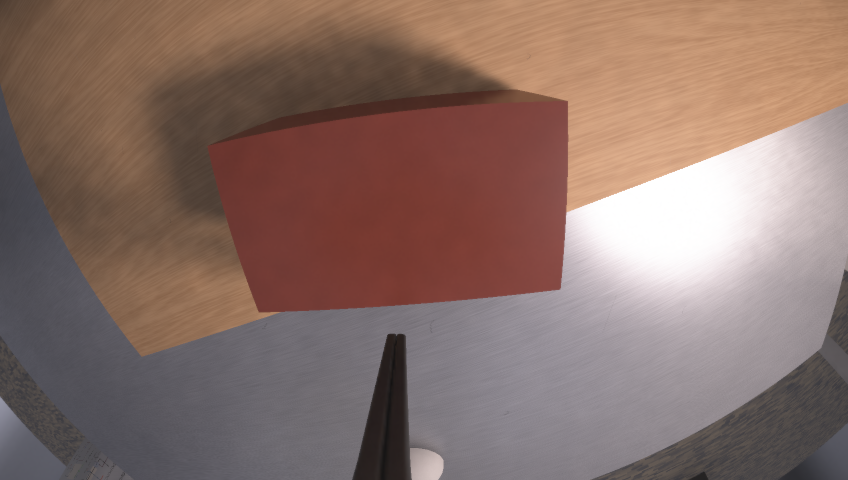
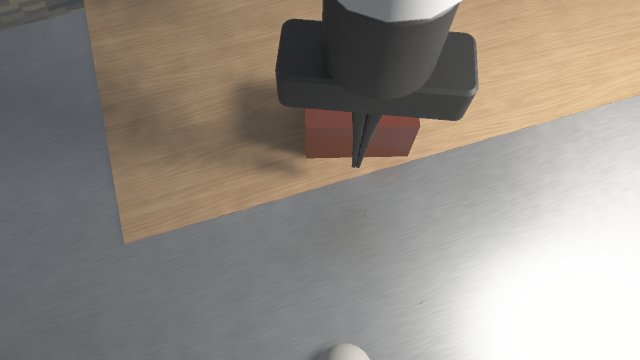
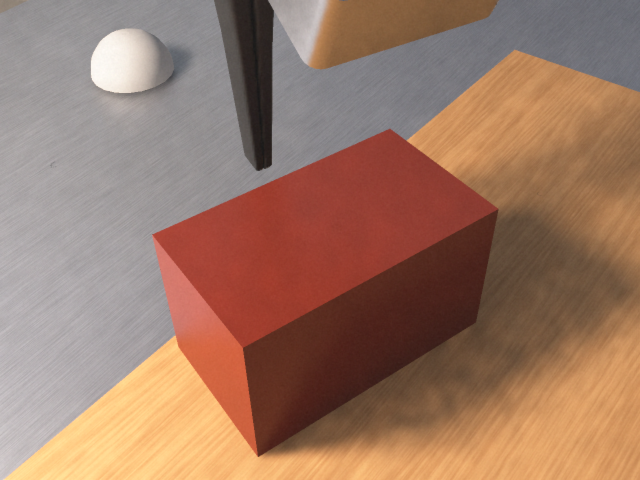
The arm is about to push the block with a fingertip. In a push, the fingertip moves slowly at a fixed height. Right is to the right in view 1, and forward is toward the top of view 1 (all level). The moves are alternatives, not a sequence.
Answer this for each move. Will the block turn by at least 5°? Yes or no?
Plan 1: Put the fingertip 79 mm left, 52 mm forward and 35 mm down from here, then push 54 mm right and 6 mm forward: No
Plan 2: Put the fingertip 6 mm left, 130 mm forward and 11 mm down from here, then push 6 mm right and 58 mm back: No
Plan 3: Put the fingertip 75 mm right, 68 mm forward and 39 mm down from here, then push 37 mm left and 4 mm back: No
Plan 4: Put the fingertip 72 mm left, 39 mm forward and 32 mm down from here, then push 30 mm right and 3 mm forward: No
